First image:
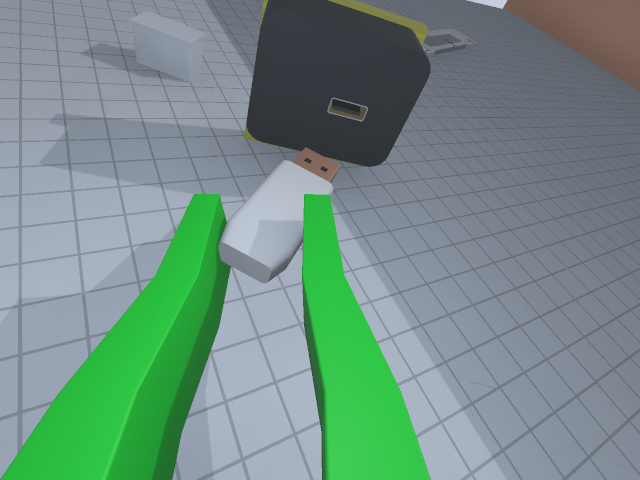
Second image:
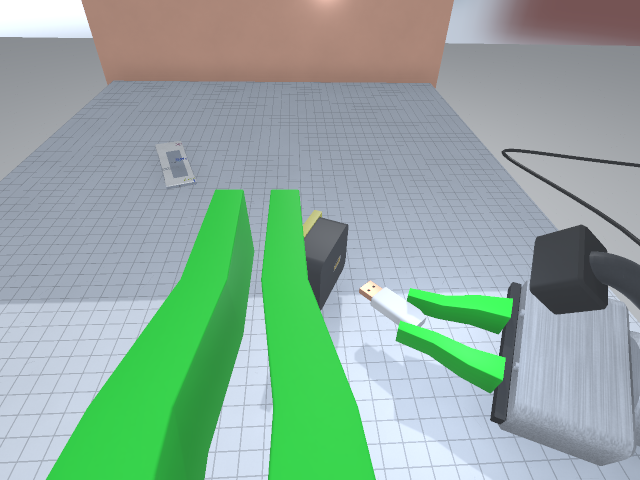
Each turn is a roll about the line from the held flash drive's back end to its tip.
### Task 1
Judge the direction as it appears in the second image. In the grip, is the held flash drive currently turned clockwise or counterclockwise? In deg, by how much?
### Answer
18° clockwise
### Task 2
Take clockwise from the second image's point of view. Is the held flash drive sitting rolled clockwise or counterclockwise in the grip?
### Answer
clockwise
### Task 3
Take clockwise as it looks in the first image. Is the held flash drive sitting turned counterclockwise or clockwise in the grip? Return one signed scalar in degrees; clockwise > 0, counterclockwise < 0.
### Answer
18
